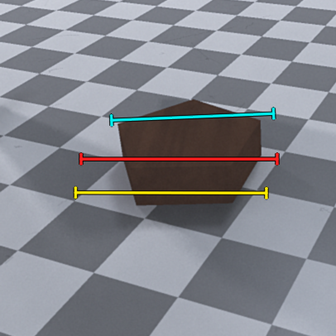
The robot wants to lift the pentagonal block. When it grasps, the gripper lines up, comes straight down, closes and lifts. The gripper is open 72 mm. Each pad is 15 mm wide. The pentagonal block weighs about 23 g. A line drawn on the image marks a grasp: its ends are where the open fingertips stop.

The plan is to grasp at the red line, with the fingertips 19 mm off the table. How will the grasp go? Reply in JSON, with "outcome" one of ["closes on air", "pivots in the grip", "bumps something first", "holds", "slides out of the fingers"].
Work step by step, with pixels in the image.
Open fingertips: [81, 159] and [277, 159]
Way in: clear.
Between the pads: nothing. They close 2 mm short of it.
Answer: {"outcome": "closes on air"}
